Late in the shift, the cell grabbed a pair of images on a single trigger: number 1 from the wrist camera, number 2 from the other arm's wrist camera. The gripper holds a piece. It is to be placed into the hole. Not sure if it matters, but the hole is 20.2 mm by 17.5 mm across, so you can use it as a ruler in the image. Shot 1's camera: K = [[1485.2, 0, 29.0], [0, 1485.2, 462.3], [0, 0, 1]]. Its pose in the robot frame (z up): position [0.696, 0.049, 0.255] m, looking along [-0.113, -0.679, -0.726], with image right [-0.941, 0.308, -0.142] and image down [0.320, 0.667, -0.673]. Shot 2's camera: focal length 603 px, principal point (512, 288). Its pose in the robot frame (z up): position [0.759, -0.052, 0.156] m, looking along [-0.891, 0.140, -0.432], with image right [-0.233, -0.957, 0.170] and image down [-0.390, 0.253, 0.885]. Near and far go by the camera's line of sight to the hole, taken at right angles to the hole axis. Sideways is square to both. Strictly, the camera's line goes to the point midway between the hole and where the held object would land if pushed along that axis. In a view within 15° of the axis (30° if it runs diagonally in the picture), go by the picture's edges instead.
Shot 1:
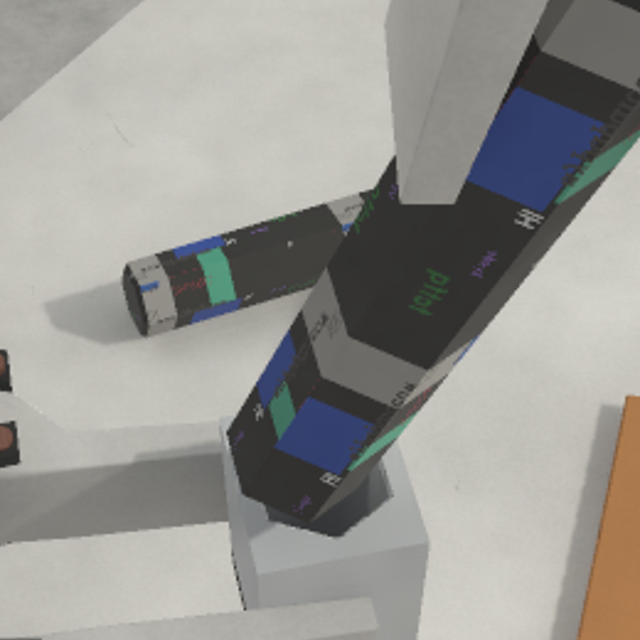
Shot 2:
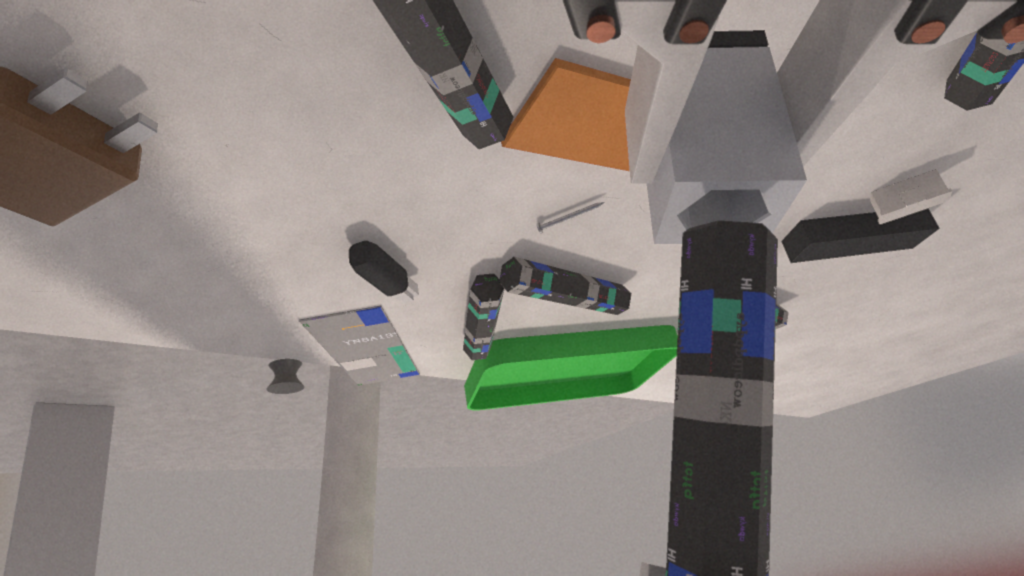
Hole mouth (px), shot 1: (320, 477)
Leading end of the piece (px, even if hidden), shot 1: (288, 464)
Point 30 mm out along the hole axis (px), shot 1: (321, 355)
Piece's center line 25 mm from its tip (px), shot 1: (355, 368)
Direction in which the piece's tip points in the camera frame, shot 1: [-0.19, 0.49, 0.85]
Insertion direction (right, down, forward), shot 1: [0.16, 0.53, 0.83]
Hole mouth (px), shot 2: (724, 214)
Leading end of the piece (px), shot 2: (730, 230)
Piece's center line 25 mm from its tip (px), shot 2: (725, 347)
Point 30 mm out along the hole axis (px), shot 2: (748, 336)
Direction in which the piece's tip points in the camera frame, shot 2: [0.09, -0.99, 0.14]
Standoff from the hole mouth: 7.5 mm
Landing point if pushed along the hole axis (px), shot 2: (724, 202)
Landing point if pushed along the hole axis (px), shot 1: (289, 491)
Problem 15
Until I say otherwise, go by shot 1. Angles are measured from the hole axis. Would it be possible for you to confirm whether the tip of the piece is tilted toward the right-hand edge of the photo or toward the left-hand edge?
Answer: It is tilted toward the left-hand edge.
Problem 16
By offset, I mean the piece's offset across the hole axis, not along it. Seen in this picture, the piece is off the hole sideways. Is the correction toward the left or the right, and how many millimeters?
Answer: Toward the right, 4.5 mm
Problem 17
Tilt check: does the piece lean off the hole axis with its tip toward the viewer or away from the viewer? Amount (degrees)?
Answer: 1° away
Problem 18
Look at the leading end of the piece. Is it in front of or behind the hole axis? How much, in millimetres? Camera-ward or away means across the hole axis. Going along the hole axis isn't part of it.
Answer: 2.4 mm in front
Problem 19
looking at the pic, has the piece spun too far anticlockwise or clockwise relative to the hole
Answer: anticlockwise
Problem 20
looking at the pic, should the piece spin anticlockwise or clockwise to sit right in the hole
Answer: clockwise
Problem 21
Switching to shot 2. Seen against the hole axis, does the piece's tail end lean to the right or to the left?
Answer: Left
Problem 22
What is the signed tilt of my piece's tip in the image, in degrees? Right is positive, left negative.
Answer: 12°
